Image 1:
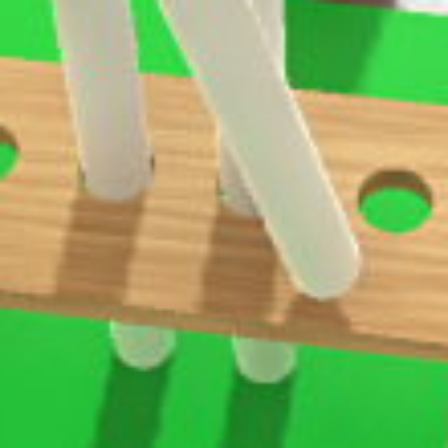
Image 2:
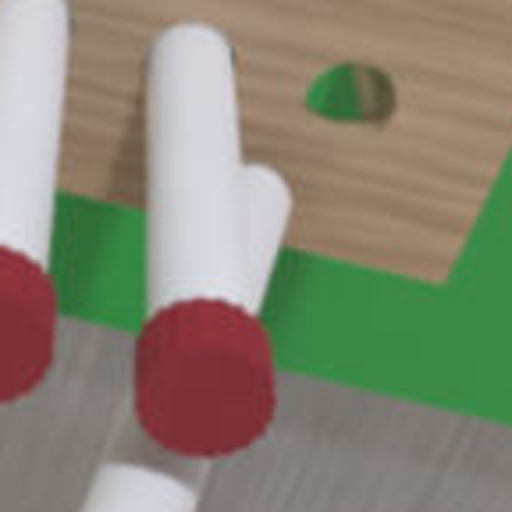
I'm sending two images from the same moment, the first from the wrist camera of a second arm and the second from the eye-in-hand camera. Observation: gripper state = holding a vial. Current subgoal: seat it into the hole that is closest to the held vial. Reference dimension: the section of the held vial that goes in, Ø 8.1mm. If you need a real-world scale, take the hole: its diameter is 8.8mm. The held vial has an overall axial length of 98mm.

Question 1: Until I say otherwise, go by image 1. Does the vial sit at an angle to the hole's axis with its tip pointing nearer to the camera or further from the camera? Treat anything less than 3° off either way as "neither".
neither
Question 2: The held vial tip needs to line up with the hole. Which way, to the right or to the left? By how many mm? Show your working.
Tip at [327, 270], hole at [395, 200]
Gap along the axis ≈ 2.5 mm
Pushed straight in, it lands at [327, 280]
Its miss has a component of 66.4 px to the left
Scale that way ≈ 8.8 px/mm
Offset = 66.4 / 8.8 = 7.5 mm
Answer: right, 7.5 mm
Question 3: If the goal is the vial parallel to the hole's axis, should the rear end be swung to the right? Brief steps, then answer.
Tip at [327, 270]
30 mm back along its center line: [261, 123]
If it were straight, that would be at [325, 122]
The difference has a component of 64.9 px to the left
At about 9.94 px/mm, that's 64.9 / 9.94 = 6.5 mm
Its rear end leans asin(6.5 / 30) = 13° that way, so its tip points to the right
Answer: yes
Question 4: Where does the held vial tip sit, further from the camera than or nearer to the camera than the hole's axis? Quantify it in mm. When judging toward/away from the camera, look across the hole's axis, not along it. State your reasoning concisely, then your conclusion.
Image 1: tip at [327, 270], hole at [395, 200]
Image 2: tip at [251, 196], hole at [350, 103]
Let g be the gap along the axis, d the offset away from image 1's camera, and s the offset to the right in image 1
s ≈ -7.5 mm
In image 1 it looks -8.0 mm out along the axis: 0.52 g + 0.86 d + 0.02 s = -8.0
In image 2 it looks 7.0 mm out along the axis: 0.47 g - 0.8 d + 0.36 s = 7.0
Solving: g = 2.5 mm, d = -10.6 mm
Answer: nearer, 10.6 mm
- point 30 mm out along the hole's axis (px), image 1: [400, 50]
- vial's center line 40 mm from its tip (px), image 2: [170, 422]
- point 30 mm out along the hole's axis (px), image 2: [385, 269]
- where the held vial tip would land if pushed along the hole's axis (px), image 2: [250, 184]
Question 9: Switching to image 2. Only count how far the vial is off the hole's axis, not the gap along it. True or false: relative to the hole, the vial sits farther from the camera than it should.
True
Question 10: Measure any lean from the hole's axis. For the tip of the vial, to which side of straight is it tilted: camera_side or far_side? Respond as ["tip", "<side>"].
["tip", "far_side"]
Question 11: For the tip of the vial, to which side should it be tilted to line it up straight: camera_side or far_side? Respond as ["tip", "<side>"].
["tip", "camera_side"]
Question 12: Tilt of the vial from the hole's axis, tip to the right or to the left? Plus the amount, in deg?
right, 12°
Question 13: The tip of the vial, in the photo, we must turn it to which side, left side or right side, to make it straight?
left
